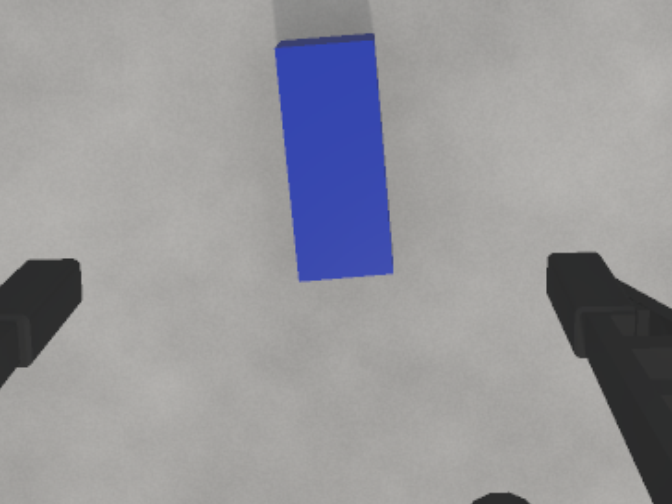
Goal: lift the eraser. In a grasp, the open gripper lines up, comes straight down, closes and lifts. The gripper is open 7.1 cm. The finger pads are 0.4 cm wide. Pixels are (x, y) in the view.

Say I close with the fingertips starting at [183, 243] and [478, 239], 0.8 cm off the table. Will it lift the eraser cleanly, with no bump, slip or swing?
Yes.
